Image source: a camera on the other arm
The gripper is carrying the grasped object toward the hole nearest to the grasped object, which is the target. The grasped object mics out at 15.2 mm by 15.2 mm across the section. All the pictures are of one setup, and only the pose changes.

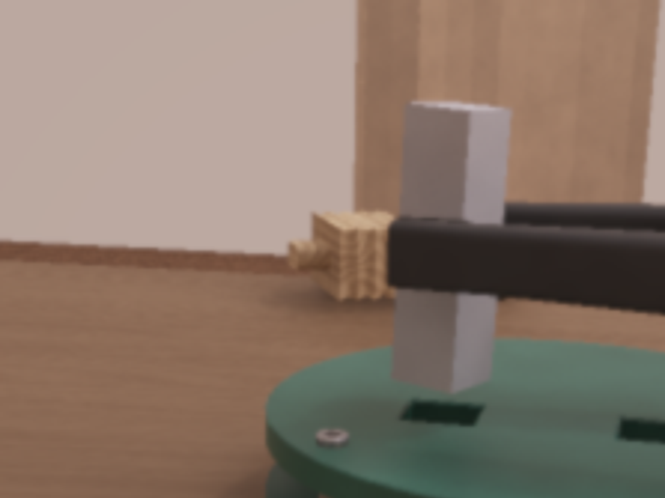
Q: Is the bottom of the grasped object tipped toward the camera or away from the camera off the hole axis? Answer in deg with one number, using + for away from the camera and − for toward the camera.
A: 0
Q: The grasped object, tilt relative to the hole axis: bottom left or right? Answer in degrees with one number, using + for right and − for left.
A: -1
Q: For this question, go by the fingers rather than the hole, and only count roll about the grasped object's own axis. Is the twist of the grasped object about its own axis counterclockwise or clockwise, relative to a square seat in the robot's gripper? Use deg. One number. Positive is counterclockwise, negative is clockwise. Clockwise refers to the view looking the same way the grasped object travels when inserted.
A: -24
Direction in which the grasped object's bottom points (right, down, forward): [-0.07, 0.94, 0.33]
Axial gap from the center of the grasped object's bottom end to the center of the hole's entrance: 8.0 mm

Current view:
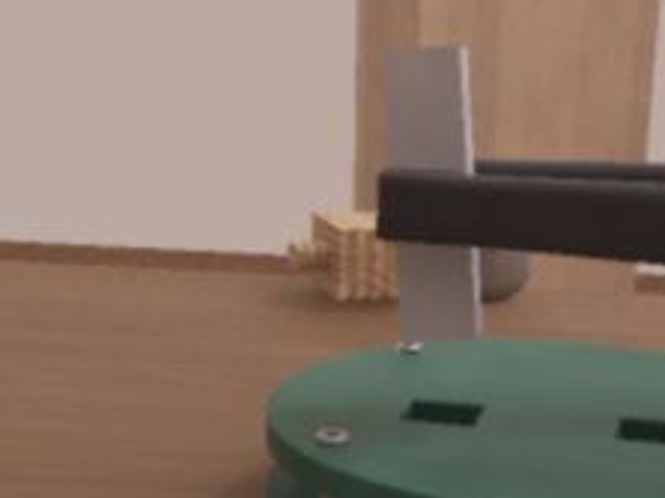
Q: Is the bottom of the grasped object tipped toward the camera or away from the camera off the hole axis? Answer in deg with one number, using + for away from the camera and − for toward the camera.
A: -5
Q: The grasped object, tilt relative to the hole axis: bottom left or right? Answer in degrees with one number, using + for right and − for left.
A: 6
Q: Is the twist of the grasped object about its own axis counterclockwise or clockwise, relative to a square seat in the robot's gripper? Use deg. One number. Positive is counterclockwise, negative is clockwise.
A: 0
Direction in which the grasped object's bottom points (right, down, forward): [0.06, 0.96, 0.26]
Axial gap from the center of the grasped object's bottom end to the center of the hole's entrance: 18.7 mm

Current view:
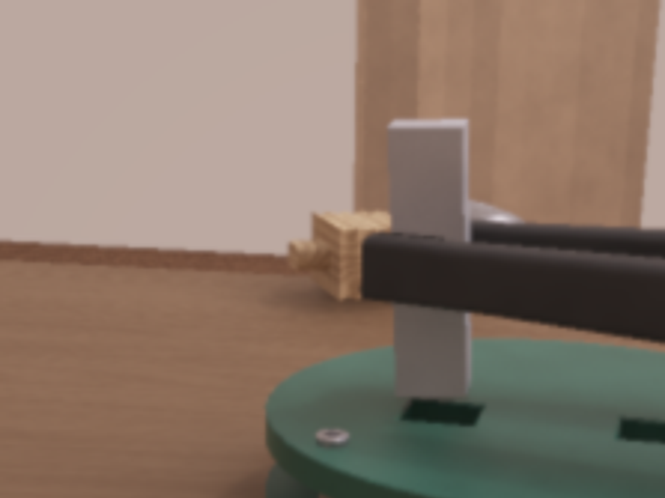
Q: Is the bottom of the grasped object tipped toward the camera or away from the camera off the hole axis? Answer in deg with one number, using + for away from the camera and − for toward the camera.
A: 0
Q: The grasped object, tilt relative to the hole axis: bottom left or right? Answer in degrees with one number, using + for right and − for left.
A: 3
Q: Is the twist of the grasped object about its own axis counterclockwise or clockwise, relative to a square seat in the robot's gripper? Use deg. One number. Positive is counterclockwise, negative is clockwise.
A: 12
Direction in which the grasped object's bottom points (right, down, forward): [0.01, 0.94, 0.34]
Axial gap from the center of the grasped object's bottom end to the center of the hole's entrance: 3.9 mm

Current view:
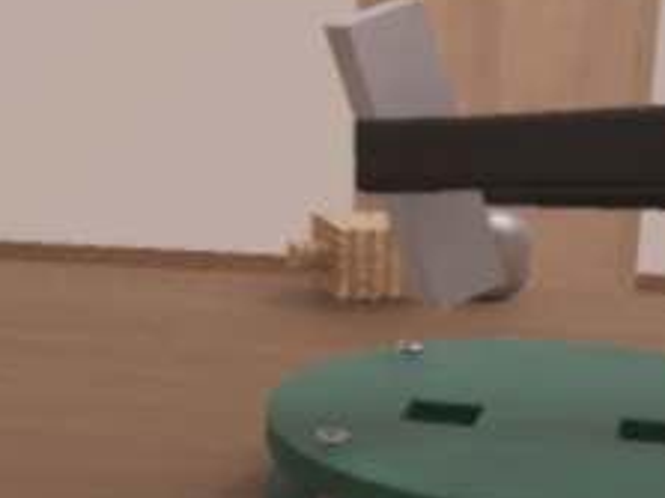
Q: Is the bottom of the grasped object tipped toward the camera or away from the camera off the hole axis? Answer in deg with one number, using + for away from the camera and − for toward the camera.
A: 7
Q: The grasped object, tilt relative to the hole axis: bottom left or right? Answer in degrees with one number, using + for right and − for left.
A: 19
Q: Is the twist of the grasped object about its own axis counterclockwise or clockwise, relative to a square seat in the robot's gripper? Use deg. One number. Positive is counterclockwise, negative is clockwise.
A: 23
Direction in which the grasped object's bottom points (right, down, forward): [0.29, 0.86, 0.42]
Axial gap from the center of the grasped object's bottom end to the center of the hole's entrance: 28.1 mm
